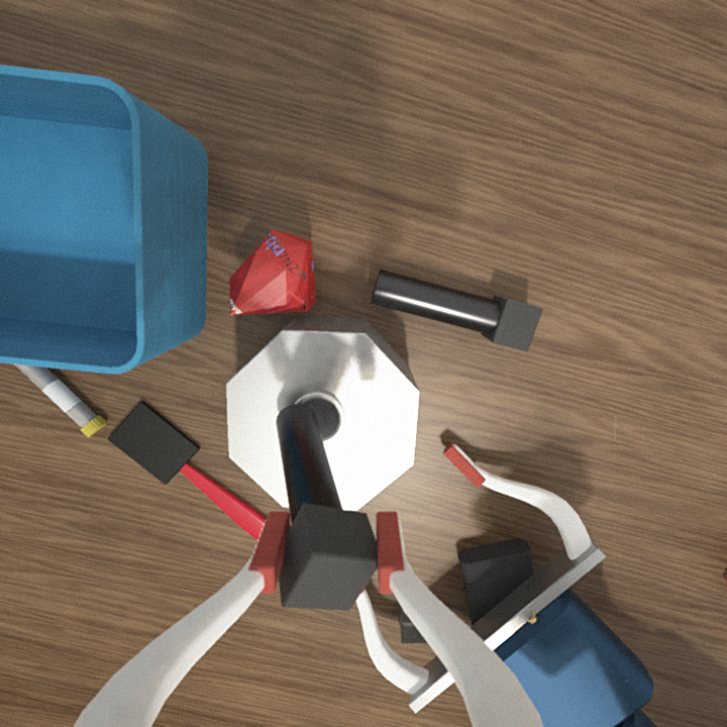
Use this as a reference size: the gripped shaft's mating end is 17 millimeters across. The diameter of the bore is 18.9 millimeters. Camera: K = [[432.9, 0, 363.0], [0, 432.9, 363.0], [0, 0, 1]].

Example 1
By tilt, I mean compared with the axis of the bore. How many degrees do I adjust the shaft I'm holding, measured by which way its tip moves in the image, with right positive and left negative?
19°
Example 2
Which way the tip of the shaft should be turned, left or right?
It should be turned to the right.
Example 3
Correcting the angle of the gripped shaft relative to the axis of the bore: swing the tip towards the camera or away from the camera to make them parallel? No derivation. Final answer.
away
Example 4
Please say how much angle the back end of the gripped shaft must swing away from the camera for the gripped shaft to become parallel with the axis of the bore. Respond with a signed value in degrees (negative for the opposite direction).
-9
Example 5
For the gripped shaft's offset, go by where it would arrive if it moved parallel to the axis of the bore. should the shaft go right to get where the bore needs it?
yes
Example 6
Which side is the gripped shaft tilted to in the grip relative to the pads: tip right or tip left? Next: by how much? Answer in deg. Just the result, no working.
15° left
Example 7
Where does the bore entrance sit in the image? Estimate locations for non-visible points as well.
(317, 419)
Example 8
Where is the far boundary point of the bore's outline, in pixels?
(311, 438)
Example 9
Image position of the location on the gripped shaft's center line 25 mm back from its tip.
(304, 459)
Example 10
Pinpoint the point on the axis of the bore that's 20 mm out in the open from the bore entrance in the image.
(312, 439)
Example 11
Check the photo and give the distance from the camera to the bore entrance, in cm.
19.0 cm
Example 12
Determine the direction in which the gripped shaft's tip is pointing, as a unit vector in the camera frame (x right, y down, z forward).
[-0.26, -0.46, 0.85]
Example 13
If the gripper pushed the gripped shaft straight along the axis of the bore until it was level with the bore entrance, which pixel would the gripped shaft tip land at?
(297, 416)
